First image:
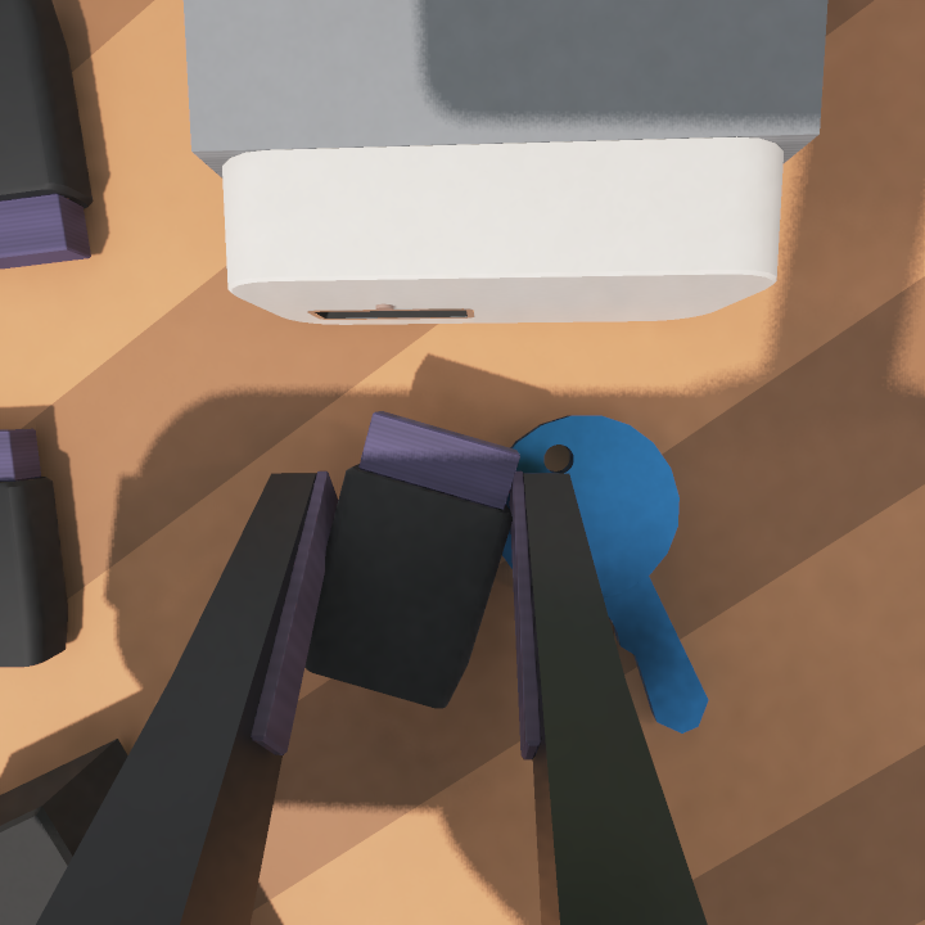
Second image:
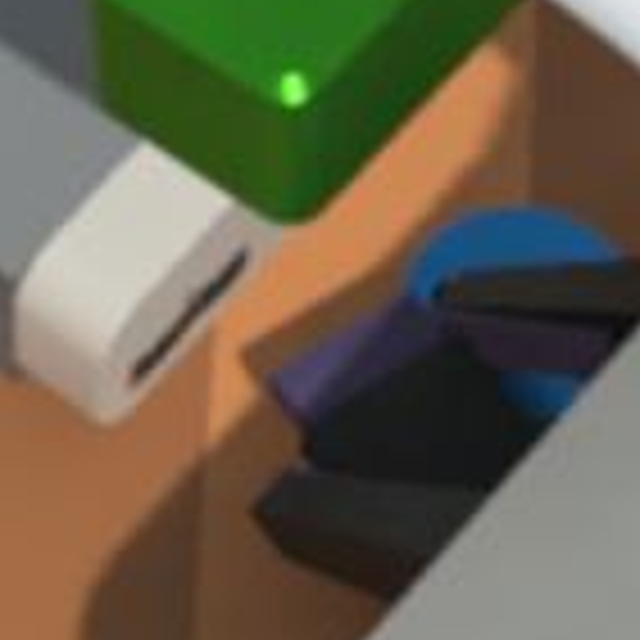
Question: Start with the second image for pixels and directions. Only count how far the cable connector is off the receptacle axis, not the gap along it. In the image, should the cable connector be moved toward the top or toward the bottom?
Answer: Bottom
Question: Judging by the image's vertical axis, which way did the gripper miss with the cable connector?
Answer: Up
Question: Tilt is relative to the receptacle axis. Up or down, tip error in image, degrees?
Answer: Up 16°
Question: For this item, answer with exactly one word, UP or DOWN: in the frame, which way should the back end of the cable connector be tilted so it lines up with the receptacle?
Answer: UP
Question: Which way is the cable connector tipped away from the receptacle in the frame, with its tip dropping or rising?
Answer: rising
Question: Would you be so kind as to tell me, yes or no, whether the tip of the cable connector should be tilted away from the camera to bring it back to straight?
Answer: No
